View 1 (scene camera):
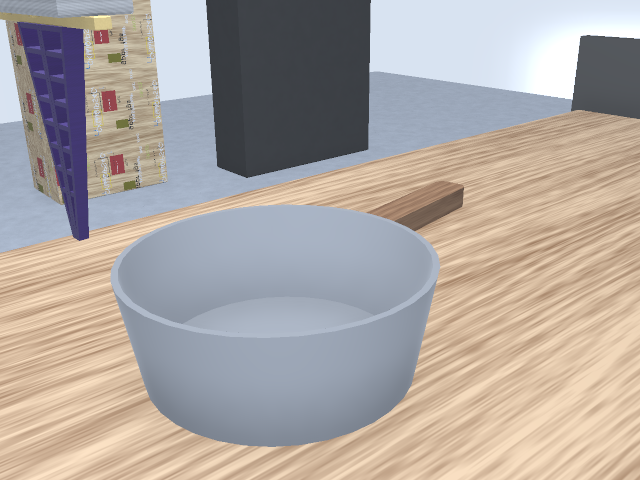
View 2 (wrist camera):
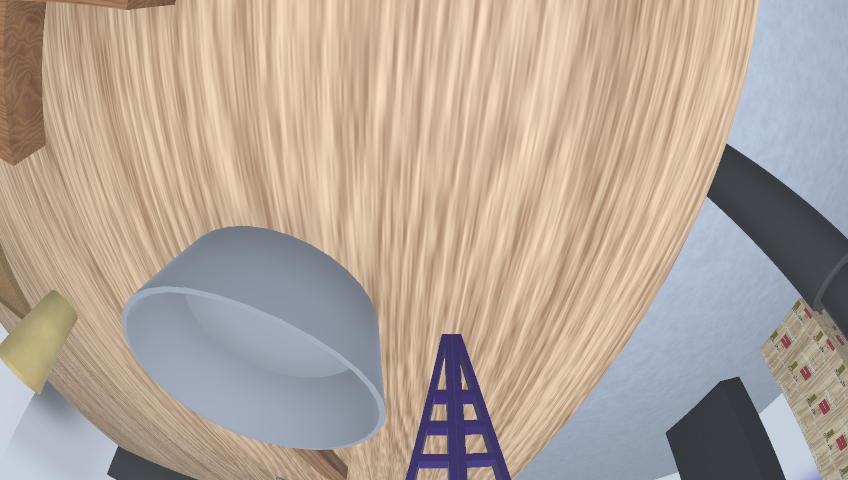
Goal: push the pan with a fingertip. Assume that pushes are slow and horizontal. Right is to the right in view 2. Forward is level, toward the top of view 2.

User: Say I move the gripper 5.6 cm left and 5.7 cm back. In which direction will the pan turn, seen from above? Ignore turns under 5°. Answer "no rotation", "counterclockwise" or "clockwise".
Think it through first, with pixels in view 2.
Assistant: The push goes from (451, 338) to (343, 398).
In view 2, it goes mostly left.
The center of mass is at (266, 345). Projected to the push's height, it's at (250, 388).
The push's line passes below the center of mass.
Pushing left, below the center of mass, turns it clockwise.
Answer: clockwise
